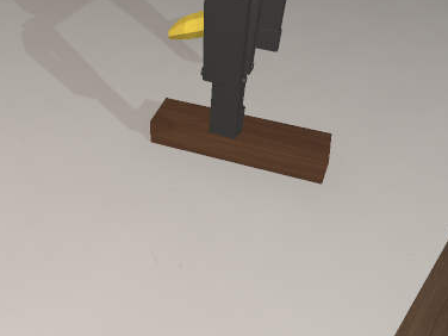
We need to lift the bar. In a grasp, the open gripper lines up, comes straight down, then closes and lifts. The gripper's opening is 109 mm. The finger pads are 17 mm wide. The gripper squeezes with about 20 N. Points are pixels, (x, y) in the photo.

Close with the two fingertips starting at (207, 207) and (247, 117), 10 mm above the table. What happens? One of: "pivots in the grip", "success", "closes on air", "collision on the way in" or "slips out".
success
